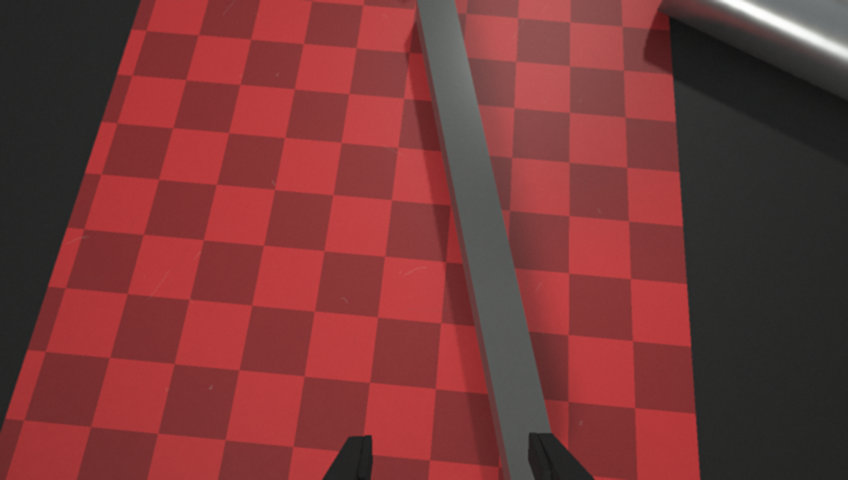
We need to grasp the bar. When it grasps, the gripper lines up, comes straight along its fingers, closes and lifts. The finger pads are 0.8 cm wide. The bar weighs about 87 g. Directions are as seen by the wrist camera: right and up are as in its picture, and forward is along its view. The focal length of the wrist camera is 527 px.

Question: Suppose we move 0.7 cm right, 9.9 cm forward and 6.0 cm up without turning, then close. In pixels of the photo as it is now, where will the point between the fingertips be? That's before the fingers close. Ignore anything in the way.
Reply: [454, 230]

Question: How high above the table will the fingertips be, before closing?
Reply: 1.8 cm

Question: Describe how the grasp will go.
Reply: A finger hits the bar on the way in.
